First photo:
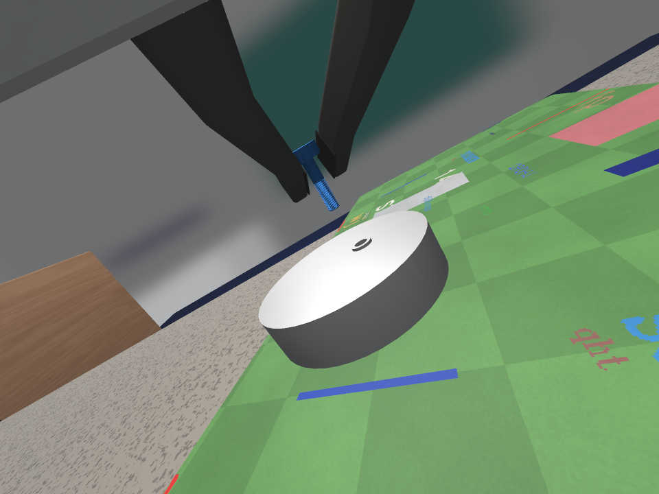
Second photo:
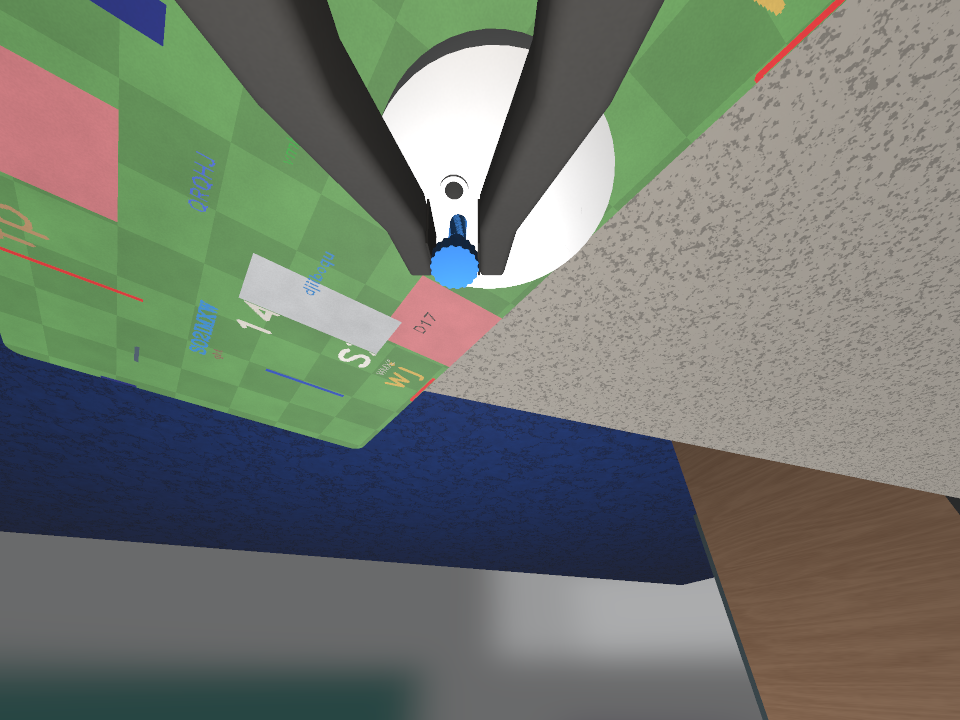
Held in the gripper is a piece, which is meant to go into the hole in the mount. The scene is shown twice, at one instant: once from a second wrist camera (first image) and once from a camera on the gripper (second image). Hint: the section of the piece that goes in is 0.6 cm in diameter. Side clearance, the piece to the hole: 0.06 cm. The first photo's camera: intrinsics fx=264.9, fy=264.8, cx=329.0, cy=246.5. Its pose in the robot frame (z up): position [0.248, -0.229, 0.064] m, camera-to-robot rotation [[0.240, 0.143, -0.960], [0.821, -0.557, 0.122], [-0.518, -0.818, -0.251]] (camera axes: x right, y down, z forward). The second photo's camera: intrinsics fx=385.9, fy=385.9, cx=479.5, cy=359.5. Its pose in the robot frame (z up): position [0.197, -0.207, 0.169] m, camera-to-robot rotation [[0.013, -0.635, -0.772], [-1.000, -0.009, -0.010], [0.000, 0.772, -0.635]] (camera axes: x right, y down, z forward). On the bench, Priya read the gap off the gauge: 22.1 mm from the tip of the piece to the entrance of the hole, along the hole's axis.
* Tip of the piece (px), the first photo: [334, 208]
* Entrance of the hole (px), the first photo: [360, 242]
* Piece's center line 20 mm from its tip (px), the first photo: [313, 171]
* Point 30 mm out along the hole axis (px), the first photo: [330, 191]
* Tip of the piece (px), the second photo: [458, 222]
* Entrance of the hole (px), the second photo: [454, 190]
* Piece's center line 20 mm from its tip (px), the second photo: [456, 249]
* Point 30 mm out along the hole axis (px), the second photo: [450, 234]
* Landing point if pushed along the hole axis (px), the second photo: [460, 191]
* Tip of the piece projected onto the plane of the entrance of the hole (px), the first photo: [356, 245]

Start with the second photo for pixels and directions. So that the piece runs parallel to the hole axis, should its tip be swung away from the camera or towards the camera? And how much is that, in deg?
7° towards

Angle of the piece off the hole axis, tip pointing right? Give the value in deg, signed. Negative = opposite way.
1

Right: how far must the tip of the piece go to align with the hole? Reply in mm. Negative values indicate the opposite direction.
-2.5

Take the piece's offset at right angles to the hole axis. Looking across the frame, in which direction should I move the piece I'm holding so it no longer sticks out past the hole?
To the left.
